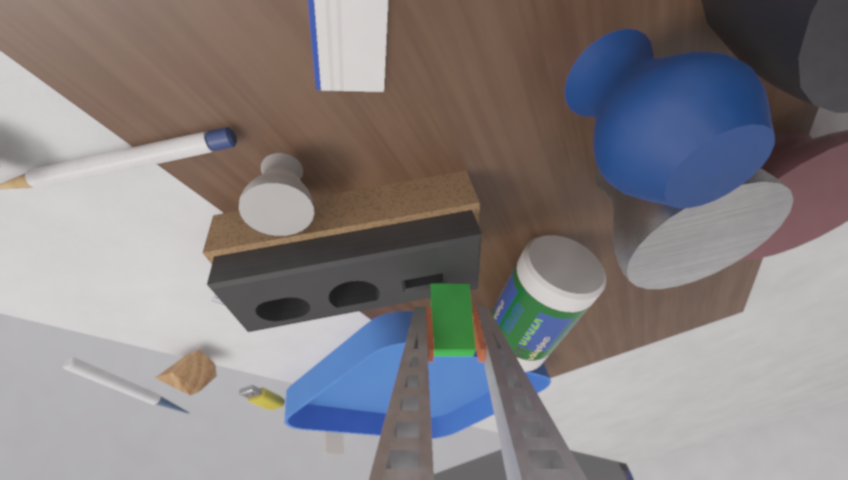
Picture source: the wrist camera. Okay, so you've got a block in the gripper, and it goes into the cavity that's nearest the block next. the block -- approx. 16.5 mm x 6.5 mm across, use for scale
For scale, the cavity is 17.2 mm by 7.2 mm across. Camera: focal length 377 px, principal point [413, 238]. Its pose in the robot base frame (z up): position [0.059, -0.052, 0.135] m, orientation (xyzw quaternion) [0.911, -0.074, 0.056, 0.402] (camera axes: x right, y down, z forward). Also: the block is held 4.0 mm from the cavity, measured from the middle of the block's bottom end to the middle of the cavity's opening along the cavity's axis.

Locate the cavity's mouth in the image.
[424, 283]
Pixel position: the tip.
[449, 286]
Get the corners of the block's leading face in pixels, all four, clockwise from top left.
[432, 283], [467, 283], [466, 289], [431, 289]
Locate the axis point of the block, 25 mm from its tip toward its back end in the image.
[452, 341]
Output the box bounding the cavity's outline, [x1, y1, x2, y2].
[404, 274, 443, 291]
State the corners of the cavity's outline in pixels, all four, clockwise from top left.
[404, 282], [443, 274], [443, 284], [406, 291]
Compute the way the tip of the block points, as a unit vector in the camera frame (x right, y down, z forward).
[0.00, -0.80, 0.59]
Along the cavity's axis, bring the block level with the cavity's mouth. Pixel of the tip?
[447, 278]
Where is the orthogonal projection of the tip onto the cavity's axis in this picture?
[426, 290]
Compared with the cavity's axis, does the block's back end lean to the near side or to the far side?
far side
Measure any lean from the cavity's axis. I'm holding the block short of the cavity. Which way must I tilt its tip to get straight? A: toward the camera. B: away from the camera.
B
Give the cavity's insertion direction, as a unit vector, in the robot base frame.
[0.00, 0.00, -1.00]
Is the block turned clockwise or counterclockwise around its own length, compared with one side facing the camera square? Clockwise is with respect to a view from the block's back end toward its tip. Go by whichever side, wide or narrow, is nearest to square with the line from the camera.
clockwise
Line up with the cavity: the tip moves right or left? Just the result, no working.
left
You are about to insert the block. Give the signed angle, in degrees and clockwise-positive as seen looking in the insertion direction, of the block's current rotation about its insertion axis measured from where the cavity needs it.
+5°
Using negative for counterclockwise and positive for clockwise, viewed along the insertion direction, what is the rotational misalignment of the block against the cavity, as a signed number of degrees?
+5°
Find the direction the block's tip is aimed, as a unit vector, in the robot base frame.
[0.17, 0.09, -0.98]
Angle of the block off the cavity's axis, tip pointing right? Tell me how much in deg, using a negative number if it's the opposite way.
10
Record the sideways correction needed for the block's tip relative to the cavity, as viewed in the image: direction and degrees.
Left, 10°
